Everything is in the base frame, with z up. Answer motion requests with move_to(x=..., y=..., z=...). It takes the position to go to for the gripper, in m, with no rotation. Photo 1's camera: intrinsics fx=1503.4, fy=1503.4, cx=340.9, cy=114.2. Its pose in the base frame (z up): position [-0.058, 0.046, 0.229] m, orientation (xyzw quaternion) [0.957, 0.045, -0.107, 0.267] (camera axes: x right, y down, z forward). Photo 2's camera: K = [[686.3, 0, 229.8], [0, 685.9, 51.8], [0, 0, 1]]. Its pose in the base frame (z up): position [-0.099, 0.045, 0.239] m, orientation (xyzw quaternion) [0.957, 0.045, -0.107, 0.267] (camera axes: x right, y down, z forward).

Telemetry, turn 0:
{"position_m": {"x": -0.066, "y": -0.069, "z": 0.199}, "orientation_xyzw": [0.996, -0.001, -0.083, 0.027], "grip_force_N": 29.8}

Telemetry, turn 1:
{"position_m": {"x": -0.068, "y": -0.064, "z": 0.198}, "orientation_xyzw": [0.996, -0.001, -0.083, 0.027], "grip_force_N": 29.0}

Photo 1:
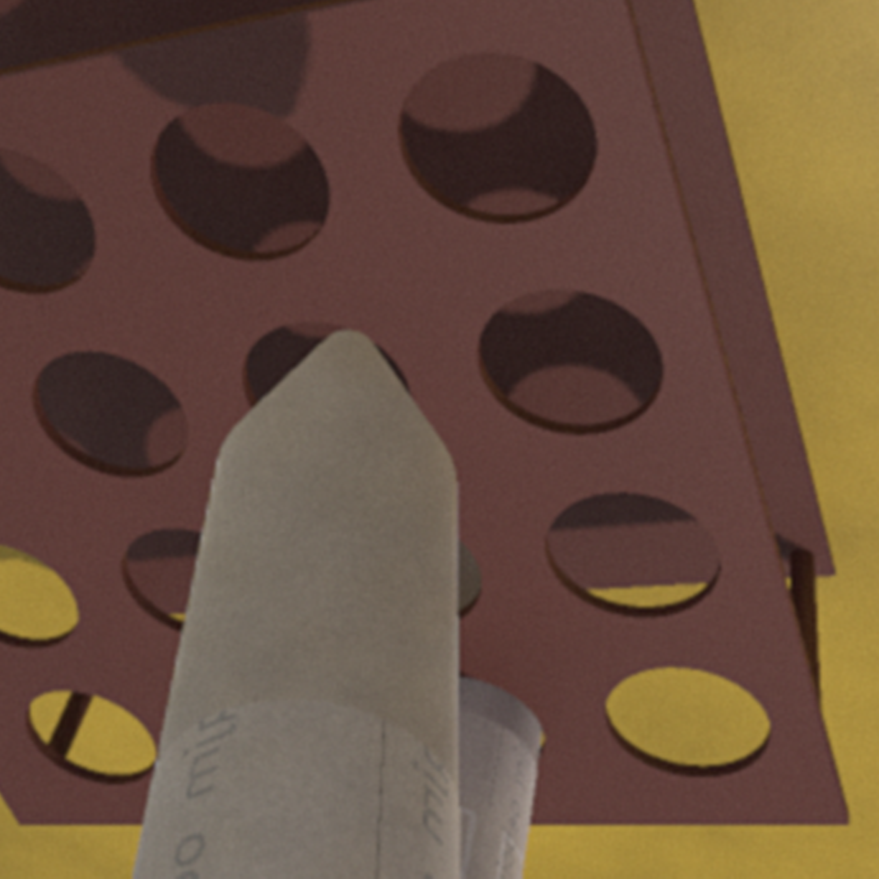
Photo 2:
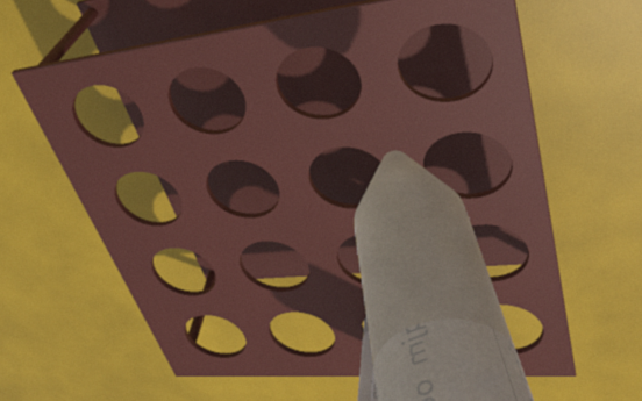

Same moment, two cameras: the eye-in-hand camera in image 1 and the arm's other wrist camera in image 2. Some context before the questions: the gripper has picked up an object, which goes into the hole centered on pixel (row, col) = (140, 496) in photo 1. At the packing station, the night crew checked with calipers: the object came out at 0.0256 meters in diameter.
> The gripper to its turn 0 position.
move_to(x=-0.066, y=-0.069, z=0.199)
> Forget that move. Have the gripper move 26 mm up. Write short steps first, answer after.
Now at {"x": -0.068, "y": -0.064, "z": 0.198}
Move by {"x": 0.000, "y": 0.000, "z": 0.026}
x: -0.068 + 0.000 = -0.068
y: -0.064 + 0.000 = -0.064
z: 0.198 + 0.026 = 0.224
So: move_to(x=-0.068, y=-0.064, z=0.224)
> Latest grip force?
29.0 N
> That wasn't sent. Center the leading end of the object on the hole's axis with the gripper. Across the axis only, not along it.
move_to(x=-0.056, y=-0.054, z=0.198)
